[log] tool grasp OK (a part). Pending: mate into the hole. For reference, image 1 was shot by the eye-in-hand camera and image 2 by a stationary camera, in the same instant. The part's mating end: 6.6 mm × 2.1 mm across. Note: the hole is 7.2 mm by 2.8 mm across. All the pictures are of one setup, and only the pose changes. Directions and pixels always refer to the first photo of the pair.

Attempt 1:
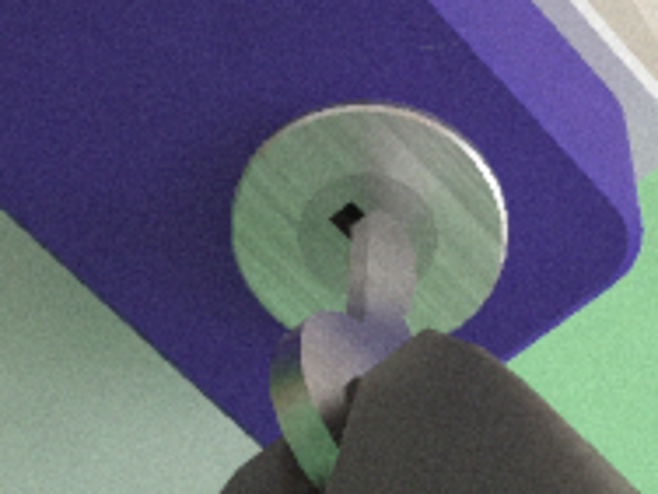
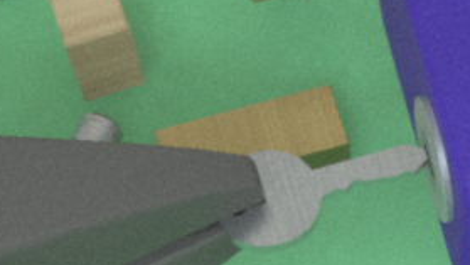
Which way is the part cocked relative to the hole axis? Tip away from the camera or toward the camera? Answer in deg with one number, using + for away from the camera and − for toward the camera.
-2
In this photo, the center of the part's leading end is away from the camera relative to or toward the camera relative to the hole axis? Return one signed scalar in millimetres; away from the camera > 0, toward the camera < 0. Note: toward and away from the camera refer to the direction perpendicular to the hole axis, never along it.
-2
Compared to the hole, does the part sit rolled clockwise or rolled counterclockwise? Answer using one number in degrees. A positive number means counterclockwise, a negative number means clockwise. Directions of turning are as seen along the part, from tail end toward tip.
0
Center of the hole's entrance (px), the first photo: (367, 237)
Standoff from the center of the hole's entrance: 1 mm

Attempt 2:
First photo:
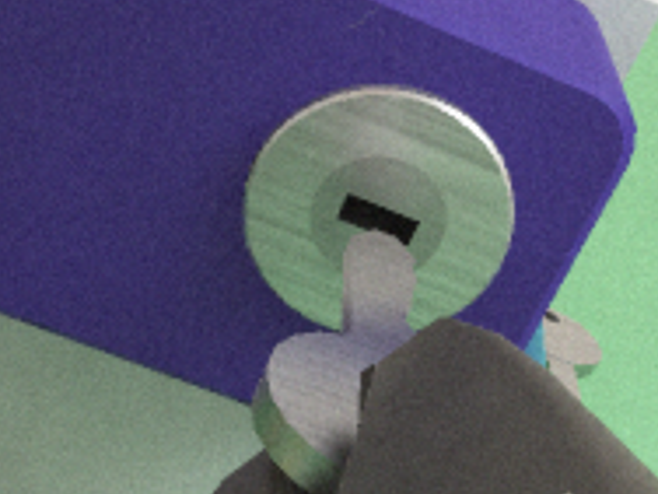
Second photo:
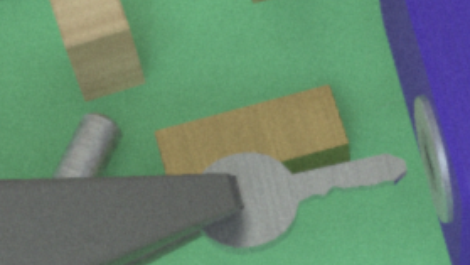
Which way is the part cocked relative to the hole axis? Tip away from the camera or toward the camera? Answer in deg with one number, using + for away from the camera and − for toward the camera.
0
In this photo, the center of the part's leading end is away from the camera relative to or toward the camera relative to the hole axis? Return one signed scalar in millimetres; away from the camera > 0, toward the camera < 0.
0
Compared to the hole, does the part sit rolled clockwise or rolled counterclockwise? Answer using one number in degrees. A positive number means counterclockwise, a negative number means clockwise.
0
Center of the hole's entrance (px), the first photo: (378, 220)
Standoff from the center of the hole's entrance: 5 mm

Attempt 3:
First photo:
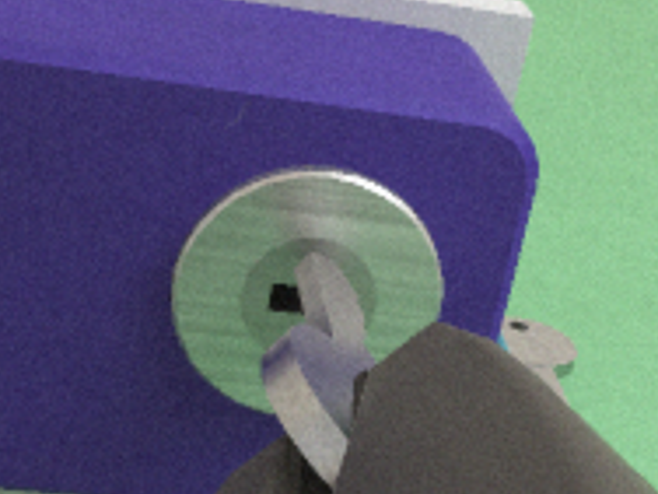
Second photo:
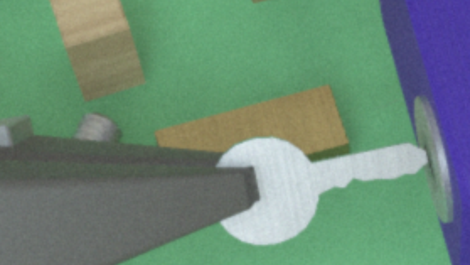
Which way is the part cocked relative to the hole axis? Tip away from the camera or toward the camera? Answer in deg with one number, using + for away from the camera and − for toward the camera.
+1
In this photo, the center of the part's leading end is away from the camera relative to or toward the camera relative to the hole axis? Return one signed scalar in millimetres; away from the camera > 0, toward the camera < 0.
-3
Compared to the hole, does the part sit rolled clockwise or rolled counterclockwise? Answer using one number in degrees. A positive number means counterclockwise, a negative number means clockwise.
-36
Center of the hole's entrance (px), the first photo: (308, 301)
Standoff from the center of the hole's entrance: 1 mm

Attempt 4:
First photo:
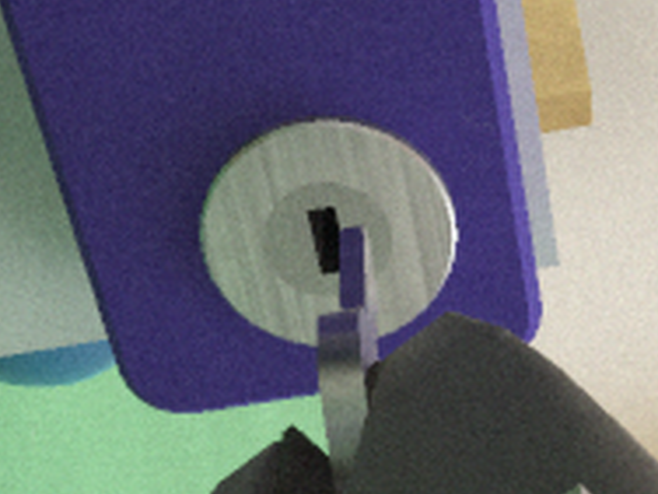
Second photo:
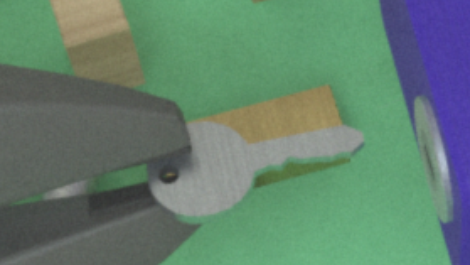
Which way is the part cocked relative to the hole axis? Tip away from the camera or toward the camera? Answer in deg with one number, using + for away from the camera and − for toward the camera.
+1
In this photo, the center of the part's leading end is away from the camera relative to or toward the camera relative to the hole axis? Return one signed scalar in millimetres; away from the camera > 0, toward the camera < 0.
-6
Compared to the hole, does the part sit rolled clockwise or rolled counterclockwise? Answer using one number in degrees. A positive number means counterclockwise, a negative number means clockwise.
0
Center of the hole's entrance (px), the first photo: (328, 240)
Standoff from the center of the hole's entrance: 12 mm

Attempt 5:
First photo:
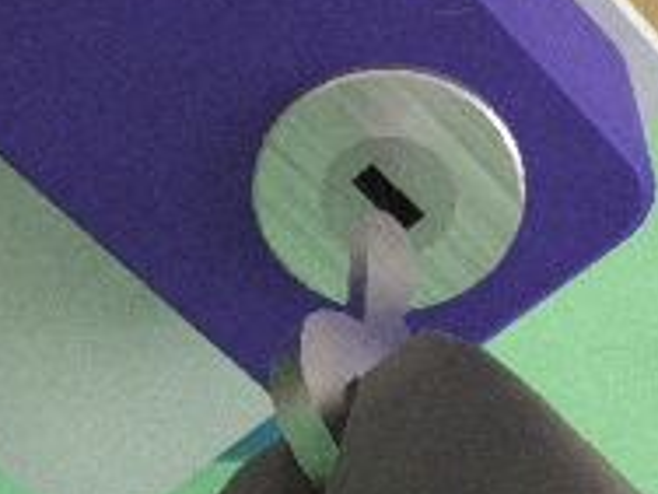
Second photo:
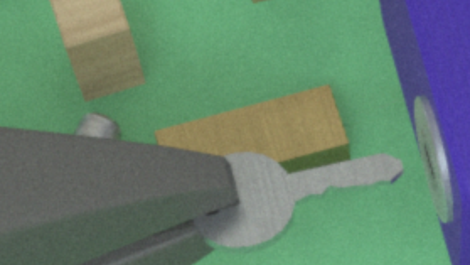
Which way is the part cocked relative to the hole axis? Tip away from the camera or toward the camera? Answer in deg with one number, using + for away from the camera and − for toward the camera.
0
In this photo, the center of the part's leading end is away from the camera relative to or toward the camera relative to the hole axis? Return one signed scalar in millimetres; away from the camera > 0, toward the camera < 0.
0
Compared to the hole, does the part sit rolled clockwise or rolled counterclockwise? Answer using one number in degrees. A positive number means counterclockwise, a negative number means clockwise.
0
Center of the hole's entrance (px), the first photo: (388, 198)
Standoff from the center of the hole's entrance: 5 mm
